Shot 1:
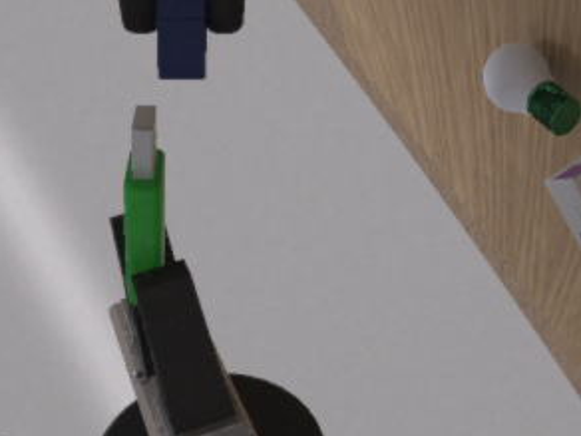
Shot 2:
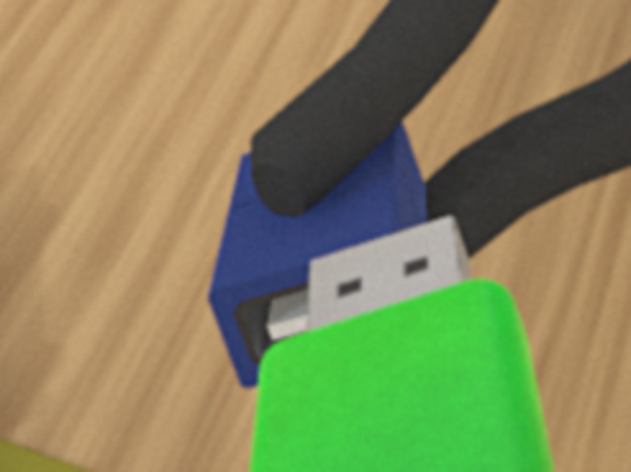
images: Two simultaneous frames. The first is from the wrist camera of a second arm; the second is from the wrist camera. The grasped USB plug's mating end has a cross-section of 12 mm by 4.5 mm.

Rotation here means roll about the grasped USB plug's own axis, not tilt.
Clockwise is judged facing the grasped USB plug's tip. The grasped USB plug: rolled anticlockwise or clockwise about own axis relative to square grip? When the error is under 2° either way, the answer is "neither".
Clockwise
